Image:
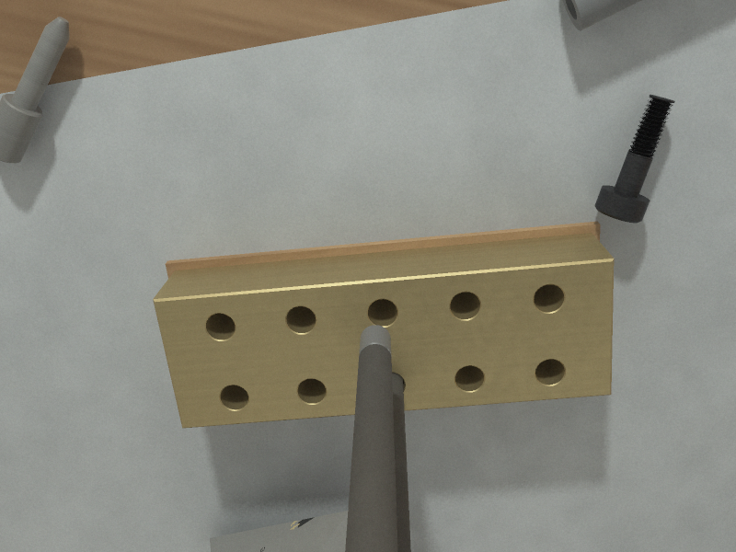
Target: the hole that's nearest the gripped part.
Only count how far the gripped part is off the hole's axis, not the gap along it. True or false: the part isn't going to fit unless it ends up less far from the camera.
False
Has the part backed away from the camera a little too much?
No
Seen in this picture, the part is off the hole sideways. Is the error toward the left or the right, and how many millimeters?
Toward the left, 1.9 mm
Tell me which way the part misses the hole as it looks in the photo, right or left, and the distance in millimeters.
Left, 1.9 millimeters
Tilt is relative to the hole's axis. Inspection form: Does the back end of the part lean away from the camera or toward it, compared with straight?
The back end leans 3.3° toward the camera.
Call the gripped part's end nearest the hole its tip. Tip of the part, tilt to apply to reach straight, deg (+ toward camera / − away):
3.3°
